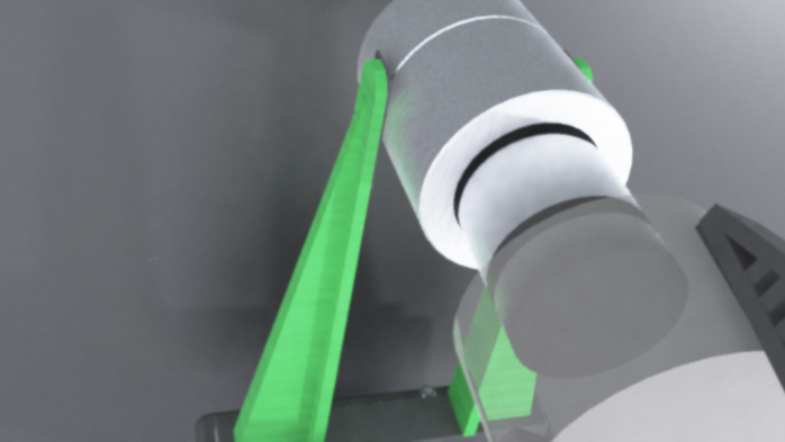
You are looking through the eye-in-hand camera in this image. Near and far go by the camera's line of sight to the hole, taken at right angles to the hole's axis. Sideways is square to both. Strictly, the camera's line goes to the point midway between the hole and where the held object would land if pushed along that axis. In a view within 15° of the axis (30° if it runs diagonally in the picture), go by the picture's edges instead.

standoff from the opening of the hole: 2.1 mm

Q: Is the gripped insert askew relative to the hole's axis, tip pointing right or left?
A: right

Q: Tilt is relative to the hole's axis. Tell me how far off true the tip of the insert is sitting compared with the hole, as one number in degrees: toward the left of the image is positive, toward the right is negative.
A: -3°
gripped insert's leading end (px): (532, 194)
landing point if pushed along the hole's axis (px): (528, 187)
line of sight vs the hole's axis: 46°
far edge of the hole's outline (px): (556, 231)
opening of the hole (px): (528, 187)
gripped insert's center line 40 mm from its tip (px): (631, 375)
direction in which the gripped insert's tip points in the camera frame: [-0.20, -0.59, 0.78]
